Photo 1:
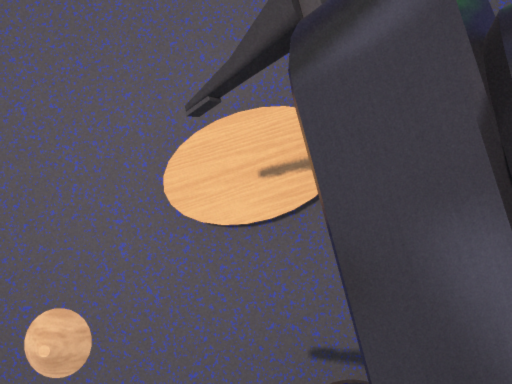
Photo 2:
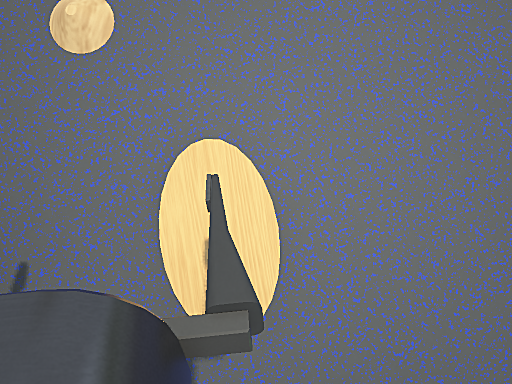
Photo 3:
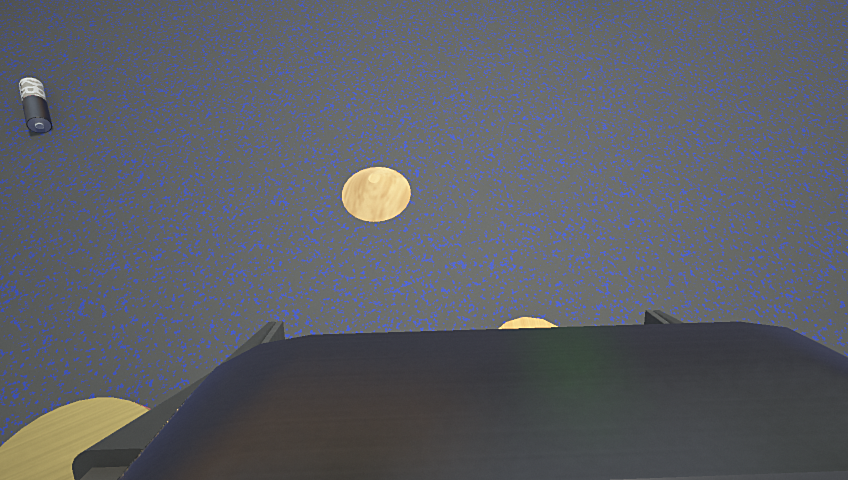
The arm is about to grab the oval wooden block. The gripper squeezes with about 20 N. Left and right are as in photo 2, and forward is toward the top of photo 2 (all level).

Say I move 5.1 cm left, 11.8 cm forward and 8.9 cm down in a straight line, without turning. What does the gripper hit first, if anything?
Nothing
